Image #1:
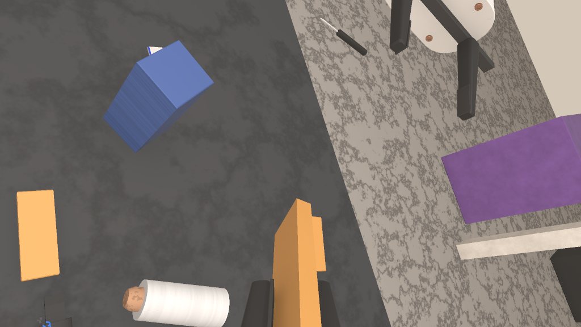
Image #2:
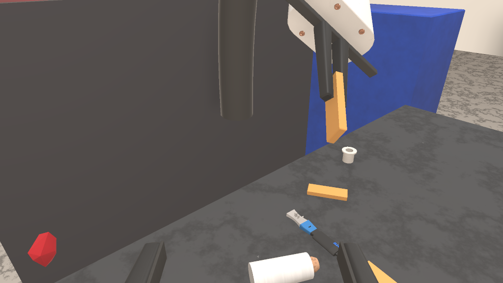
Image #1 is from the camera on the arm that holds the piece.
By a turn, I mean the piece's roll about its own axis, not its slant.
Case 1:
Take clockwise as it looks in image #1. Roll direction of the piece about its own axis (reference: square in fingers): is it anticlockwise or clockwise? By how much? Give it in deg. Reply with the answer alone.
clockwise, 26°
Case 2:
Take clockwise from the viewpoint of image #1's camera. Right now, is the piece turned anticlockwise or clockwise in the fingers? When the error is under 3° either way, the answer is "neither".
clockwise
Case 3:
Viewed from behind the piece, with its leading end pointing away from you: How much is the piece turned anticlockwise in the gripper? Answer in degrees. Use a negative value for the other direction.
-26
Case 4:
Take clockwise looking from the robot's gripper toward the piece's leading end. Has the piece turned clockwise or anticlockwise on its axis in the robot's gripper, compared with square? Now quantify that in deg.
clockwise, 26°
